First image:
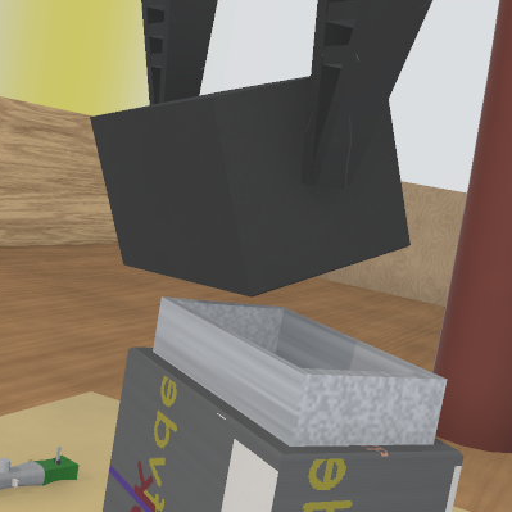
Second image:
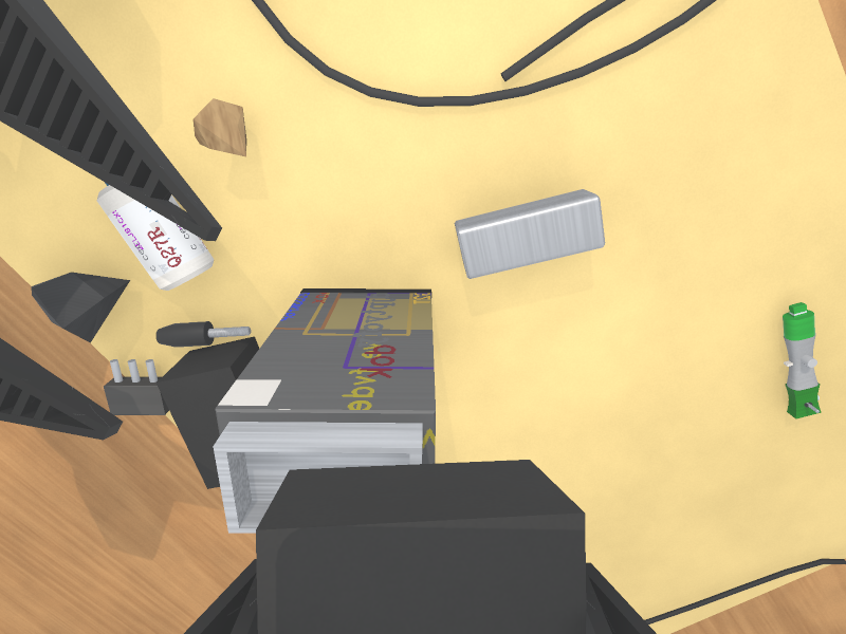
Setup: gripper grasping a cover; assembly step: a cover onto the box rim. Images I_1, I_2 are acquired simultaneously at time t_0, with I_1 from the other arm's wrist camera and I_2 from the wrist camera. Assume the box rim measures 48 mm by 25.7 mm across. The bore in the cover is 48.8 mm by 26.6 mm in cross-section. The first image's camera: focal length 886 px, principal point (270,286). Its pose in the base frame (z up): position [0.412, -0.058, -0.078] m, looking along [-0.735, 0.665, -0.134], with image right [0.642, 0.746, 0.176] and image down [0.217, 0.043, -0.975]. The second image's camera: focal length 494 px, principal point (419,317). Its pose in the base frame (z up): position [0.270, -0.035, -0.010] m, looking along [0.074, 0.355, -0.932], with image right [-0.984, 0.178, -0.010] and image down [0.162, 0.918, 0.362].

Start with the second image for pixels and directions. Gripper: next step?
Tilt the cover's rear end 2° left and 21° to the far side, pivoting on its leading end. Shift the cover 22.4 mm left. Then guide it straight on.

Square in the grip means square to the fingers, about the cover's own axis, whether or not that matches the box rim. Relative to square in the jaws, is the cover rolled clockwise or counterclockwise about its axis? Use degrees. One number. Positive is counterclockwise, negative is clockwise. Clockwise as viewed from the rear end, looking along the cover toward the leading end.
1
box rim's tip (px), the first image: (291,334)
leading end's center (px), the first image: (253,257)
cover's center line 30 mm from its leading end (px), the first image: (222,94)
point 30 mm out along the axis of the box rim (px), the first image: (324,151)
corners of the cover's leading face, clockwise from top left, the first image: (123,265), (255,228), (410,246), (250,298)
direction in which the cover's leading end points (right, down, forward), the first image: [0.18, 0.96, 0.23]
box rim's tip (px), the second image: (321,492)
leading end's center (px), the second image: (413,533)
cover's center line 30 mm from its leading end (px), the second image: (426,616)
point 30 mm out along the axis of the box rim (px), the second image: (289,606)
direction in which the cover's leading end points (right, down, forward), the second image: [-0.08, -0.01, 1.00]
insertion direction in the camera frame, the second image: [0.01, -0.36, 0.93]
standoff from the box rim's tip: 9.2 mm
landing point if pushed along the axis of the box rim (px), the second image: (414,504)
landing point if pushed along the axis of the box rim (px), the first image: (244,305)
